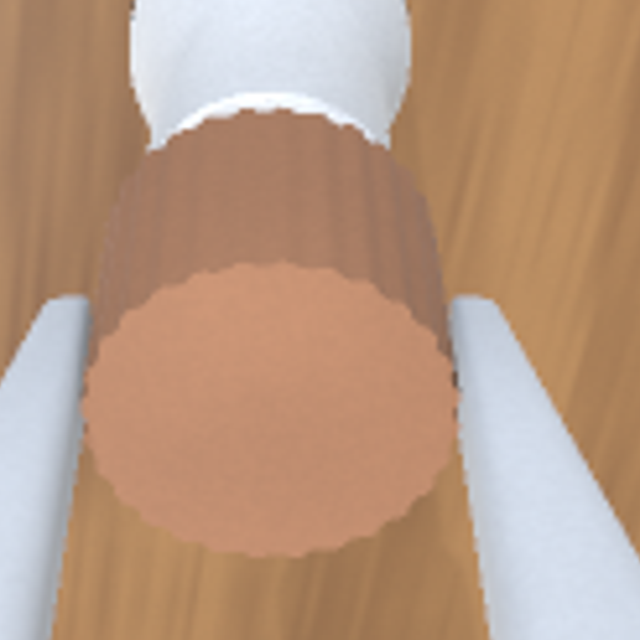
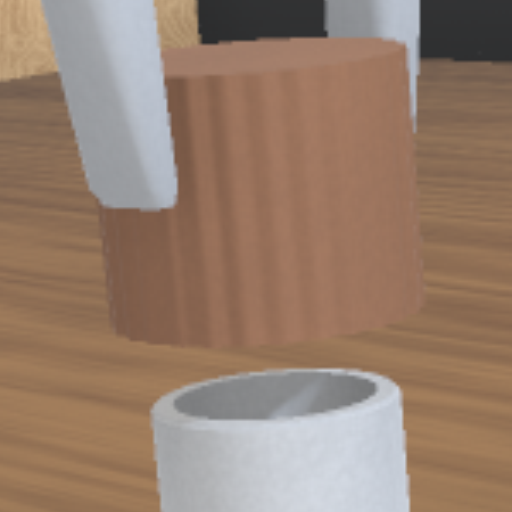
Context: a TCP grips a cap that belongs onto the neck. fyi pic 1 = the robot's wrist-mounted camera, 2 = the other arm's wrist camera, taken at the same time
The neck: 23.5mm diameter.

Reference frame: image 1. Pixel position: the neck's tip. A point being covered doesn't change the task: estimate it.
(269, 205)
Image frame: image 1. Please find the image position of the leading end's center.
(270, 250)
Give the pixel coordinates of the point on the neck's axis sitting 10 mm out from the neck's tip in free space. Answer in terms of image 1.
(269, 265)
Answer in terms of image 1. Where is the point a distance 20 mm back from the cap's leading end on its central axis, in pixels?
(270, 389)
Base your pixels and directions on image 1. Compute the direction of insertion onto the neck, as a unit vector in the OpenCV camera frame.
[0.00, -0.53, 0.85]
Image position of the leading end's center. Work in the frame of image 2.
(268, 313)
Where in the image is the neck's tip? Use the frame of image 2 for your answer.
(275, 395)
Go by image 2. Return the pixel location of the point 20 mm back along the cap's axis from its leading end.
(249, 97)
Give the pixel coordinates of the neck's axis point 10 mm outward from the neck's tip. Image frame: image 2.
(266, 290)
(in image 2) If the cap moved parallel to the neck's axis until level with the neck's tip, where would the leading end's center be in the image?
(276, 395)
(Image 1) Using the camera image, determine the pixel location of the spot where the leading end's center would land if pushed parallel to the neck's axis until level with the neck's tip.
(270, 204)
